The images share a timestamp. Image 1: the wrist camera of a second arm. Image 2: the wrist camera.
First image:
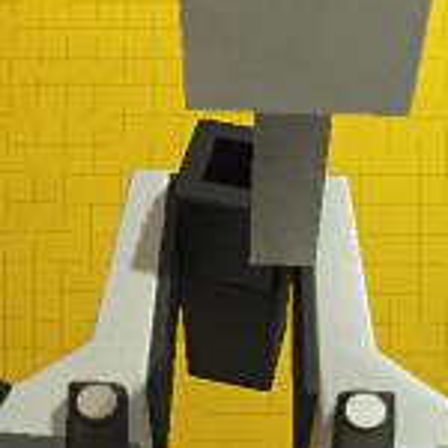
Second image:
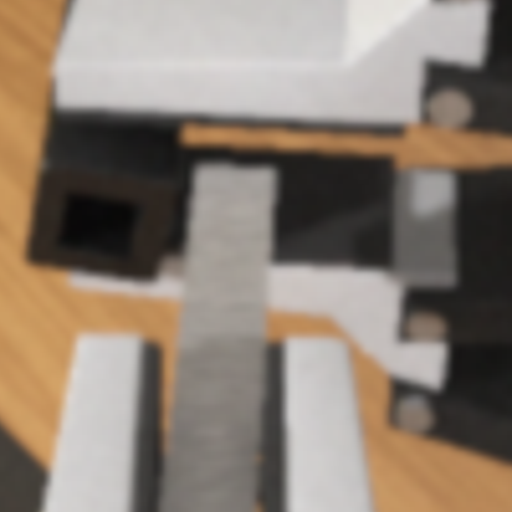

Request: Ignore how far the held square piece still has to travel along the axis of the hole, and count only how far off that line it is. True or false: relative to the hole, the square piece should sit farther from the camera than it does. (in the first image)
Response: True
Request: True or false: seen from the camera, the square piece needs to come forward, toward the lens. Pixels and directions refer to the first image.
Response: False
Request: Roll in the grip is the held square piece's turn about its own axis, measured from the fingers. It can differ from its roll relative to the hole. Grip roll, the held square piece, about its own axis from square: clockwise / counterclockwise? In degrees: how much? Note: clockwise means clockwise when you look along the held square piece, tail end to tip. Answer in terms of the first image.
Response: 0.0°
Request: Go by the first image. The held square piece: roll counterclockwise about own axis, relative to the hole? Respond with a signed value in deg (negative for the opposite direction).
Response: 11.3
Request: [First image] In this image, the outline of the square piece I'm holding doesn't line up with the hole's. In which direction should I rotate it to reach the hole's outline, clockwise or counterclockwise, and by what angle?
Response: Clockwise, 11.3°.
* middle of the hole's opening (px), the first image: (237, 163)
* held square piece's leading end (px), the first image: (282, 239)
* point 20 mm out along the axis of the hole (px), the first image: (237, 52)
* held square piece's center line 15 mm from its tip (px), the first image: (288, 154)
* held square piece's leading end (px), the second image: (234, 197)
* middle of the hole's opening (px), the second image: (99, 227)
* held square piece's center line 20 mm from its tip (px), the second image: (224, 330)
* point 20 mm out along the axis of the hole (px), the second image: (86, 358)
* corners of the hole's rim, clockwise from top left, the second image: (68, 192), (143, 205), (130, 261), (57, 249)
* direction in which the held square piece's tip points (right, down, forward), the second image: [0.06, -0.65, 0.76]
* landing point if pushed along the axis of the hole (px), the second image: (234, 185)
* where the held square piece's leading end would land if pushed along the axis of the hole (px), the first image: (282, 249)
